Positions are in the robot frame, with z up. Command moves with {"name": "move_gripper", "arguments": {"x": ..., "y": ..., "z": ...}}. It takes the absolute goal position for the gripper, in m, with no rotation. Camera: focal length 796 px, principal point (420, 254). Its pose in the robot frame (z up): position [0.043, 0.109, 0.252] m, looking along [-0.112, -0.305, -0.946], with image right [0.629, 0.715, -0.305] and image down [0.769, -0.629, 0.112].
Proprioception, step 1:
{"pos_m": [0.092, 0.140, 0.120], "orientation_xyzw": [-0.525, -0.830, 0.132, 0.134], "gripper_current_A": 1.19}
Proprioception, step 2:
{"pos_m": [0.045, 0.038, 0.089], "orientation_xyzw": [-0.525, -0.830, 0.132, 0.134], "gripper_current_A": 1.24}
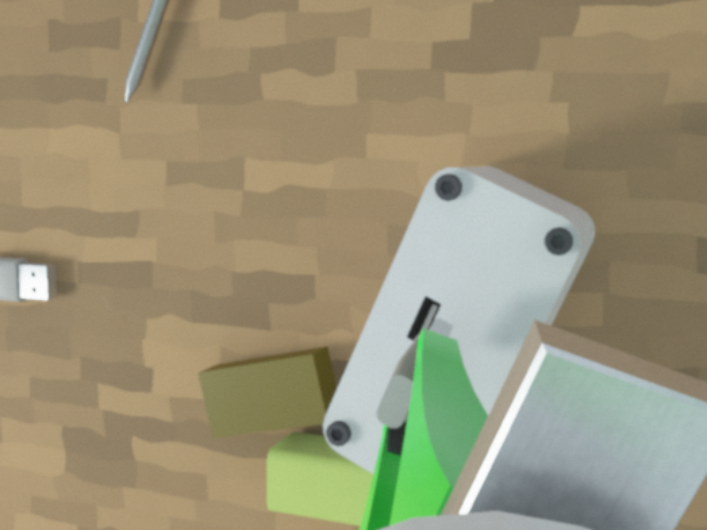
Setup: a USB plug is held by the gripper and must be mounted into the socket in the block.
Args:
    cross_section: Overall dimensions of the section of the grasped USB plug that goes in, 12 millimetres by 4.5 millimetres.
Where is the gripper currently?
[0.045, 0.038, 0.089]
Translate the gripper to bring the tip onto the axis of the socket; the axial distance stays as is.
{"name": "move_gripper", "arguments": {"x": 0.039, "y": 0.035, "z": 0.089}}
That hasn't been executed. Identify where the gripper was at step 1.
[0.092, 0.140, 0.120]
